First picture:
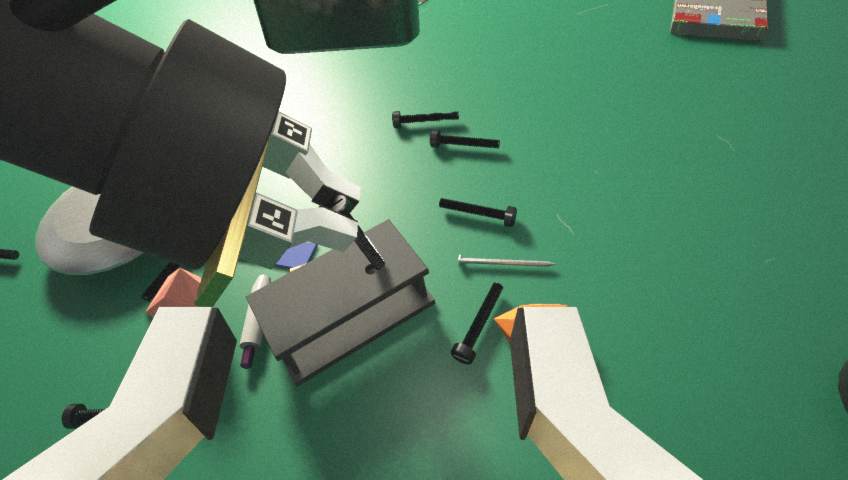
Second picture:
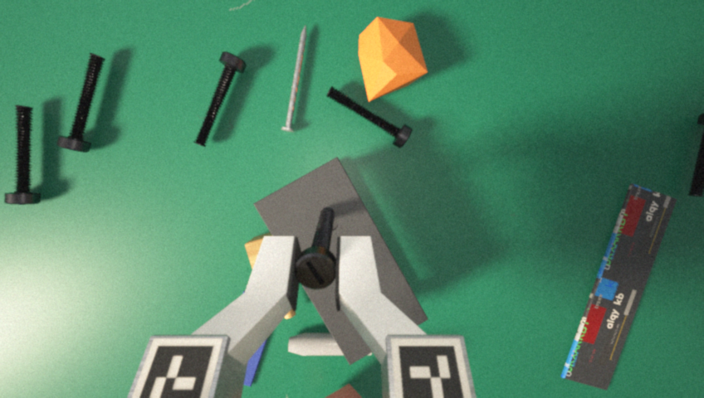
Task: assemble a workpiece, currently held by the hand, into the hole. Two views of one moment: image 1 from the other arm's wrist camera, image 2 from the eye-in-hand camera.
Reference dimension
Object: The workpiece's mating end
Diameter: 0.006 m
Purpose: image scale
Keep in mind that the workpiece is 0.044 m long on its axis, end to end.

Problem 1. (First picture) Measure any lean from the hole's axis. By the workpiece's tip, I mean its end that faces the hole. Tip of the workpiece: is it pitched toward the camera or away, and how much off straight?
Toward, 8°
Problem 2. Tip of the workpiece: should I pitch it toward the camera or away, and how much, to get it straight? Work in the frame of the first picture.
Away, 8°
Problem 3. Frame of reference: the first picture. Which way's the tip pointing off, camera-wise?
Toward the camera.
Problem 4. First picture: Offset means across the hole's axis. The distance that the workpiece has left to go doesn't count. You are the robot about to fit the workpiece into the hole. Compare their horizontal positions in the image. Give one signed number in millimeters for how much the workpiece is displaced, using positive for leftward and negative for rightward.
-4 mm
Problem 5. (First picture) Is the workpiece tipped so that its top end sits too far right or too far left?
left
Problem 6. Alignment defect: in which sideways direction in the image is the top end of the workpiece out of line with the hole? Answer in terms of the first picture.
Left
